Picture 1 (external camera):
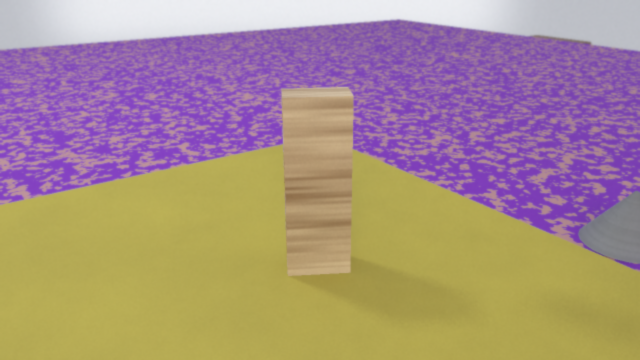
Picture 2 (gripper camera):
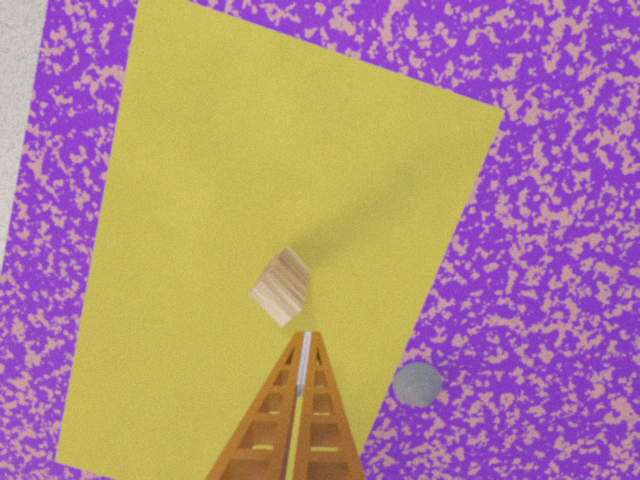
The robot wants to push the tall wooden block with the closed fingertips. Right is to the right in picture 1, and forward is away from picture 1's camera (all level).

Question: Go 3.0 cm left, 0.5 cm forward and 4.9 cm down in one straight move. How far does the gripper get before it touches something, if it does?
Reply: All the way
